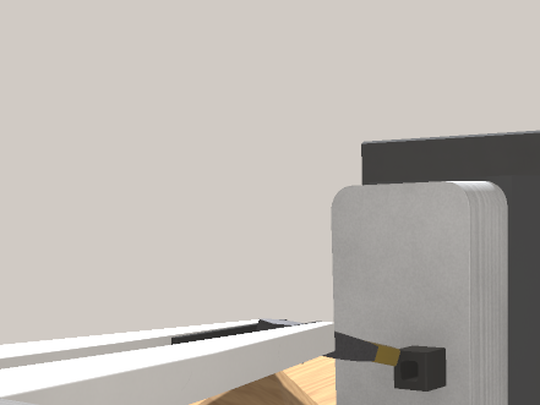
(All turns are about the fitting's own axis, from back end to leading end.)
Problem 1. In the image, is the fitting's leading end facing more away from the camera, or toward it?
Away
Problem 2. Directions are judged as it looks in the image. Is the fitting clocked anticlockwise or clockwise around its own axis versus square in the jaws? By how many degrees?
Clockwise, 10.8°
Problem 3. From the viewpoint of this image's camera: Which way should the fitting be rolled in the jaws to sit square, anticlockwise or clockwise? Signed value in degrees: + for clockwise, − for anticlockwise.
-10.8
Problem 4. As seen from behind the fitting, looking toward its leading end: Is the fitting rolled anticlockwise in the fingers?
No
